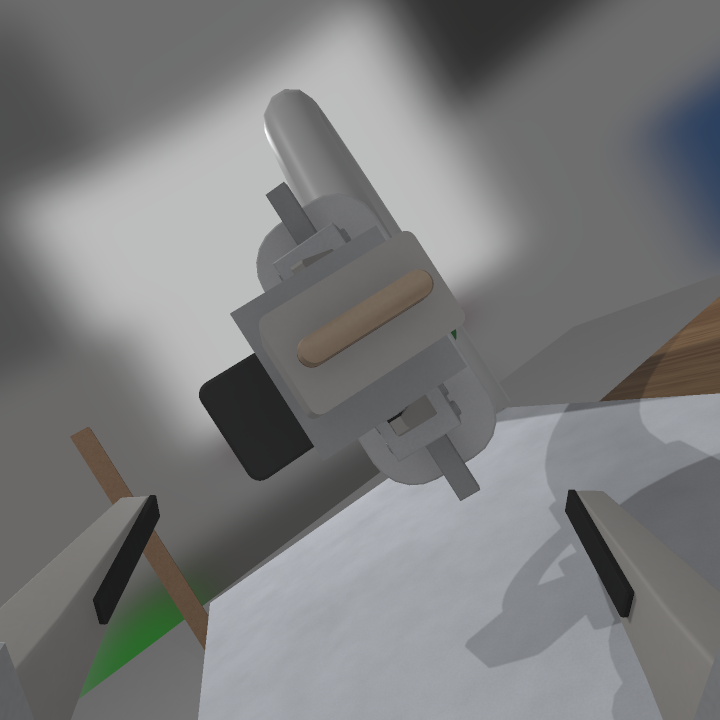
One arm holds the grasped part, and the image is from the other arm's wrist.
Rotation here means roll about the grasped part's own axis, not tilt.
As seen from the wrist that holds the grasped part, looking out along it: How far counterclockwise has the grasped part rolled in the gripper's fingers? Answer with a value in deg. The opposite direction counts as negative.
0
